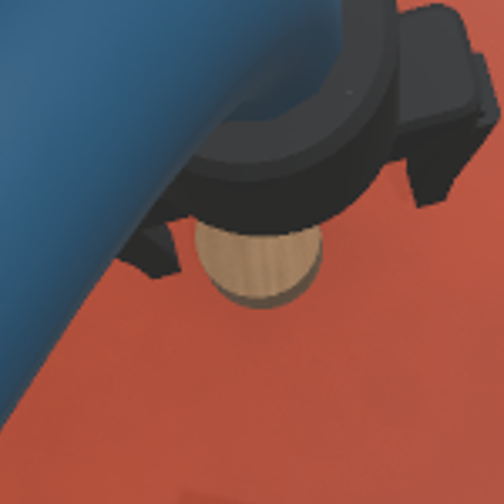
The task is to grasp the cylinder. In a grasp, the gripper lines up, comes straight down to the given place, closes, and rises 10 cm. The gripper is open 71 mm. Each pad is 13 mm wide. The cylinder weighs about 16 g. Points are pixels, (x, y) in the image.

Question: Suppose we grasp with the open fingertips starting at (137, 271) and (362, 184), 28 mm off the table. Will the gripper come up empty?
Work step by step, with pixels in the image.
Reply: Way in: clear.
Between the pads: nothing. They close 3 mm short of it.
Answer: Yes
